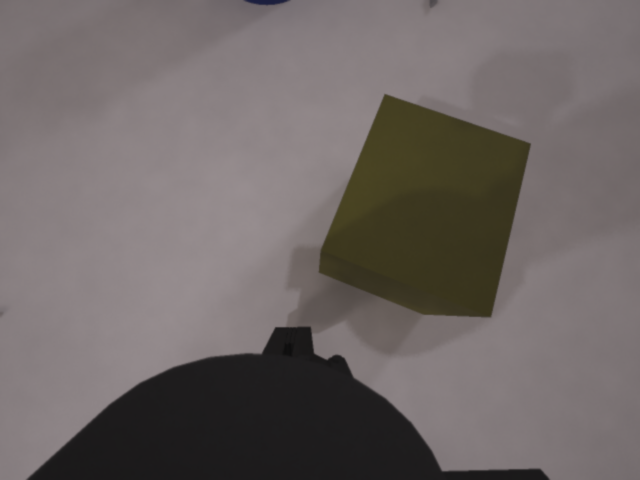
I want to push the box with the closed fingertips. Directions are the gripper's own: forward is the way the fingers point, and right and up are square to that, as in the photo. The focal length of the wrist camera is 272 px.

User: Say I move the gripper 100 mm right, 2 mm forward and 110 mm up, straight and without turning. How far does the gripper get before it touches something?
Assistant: About 36 mm

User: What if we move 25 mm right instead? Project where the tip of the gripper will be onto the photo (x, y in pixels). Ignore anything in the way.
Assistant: (336, 334)
